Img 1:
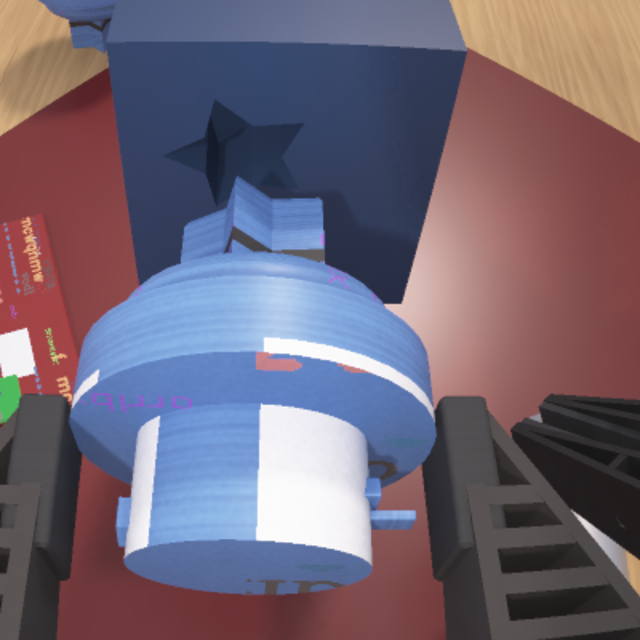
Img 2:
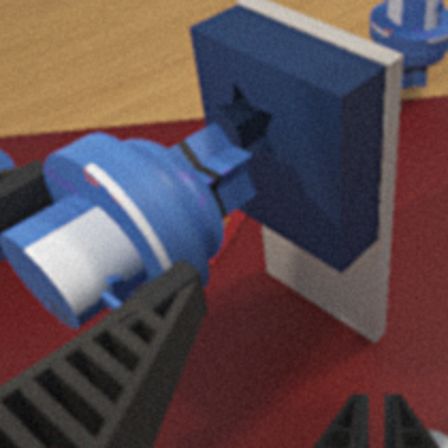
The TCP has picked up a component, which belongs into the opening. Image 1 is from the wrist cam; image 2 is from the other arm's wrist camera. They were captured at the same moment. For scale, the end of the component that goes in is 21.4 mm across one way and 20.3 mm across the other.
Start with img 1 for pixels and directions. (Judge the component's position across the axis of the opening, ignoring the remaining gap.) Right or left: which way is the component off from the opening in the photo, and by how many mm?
Right, 3 mm
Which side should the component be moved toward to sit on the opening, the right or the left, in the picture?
left
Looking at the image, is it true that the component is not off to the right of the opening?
No
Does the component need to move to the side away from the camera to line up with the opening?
No
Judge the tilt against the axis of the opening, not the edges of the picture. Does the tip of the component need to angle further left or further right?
Further left
